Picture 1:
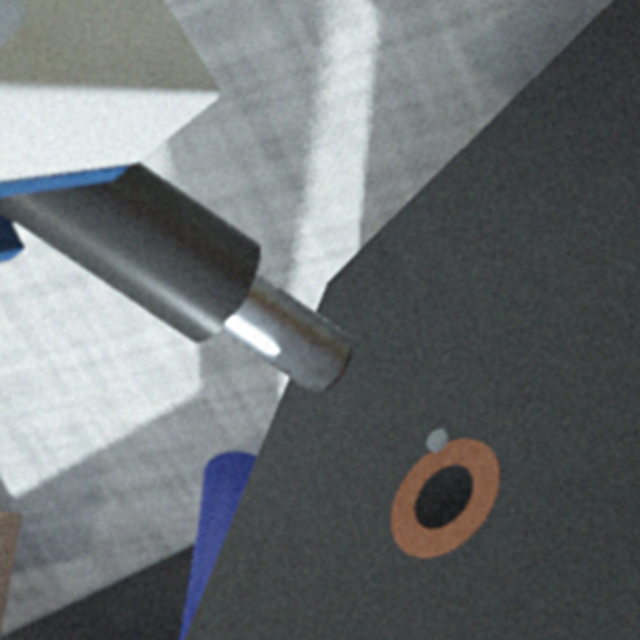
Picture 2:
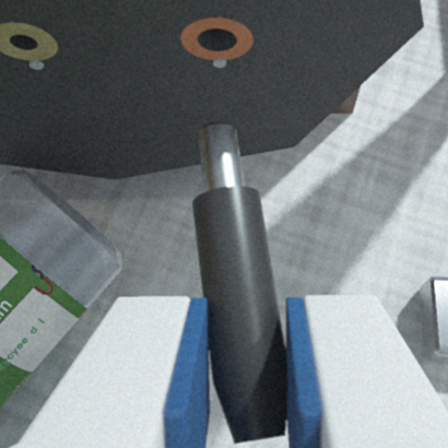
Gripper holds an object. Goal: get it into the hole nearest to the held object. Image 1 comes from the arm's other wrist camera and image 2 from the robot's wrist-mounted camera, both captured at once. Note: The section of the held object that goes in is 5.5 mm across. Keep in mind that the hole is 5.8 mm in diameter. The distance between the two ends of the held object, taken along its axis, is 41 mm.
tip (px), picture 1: (335, 366)
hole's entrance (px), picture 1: (443, 496)
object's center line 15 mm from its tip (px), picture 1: (183, 263)
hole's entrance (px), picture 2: (217, 40)
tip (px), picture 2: (216, 128)
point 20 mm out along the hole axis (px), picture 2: (214, 166)
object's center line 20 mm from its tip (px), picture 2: (235, 263)
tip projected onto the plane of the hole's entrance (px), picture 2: (217, 54)
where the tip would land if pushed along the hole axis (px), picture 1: (442, 460)

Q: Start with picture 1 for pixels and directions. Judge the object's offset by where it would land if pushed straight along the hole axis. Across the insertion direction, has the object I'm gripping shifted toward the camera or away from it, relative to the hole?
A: It has shifted away from the camera.

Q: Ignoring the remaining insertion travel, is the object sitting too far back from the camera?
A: Yes.

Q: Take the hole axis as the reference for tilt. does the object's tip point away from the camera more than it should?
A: no

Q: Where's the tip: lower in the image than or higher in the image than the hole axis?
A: higher

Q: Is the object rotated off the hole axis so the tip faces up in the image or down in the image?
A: up

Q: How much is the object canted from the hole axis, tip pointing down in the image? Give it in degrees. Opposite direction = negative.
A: -7

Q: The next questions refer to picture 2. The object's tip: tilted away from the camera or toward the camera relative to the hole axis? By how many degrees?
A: 1° away
